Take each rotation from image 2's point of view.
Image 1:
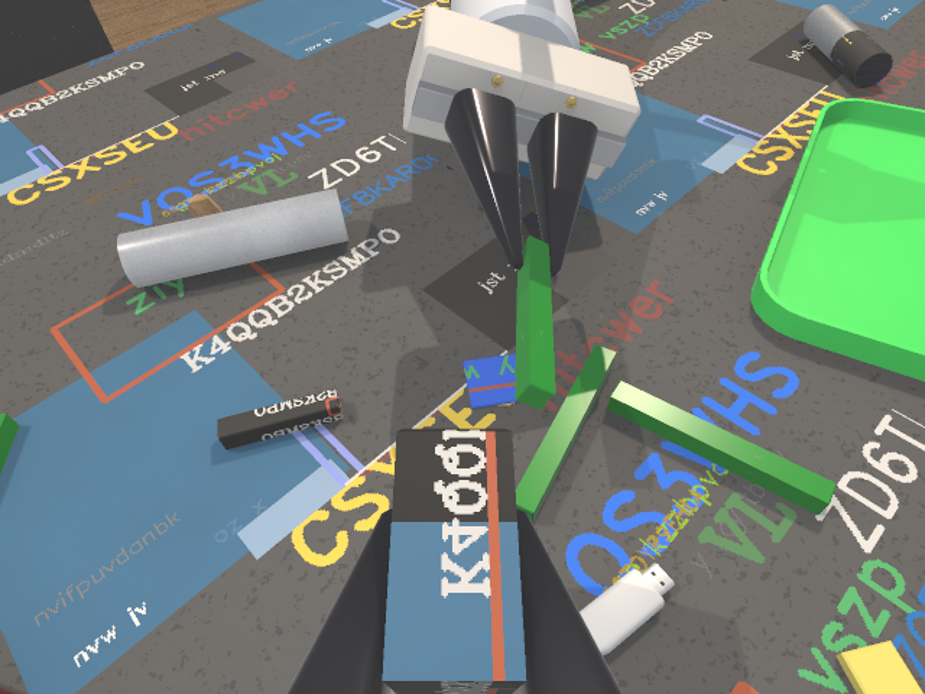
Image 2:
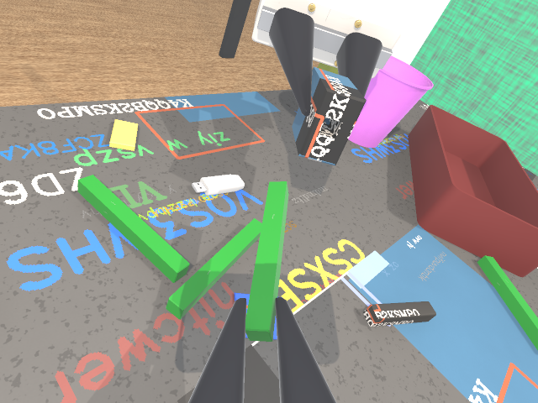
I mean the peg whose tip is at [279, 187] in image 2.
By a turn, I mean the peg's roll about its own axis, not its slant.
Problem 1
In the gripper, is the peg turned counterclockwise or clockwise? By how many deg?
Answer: 9° counterclockwise
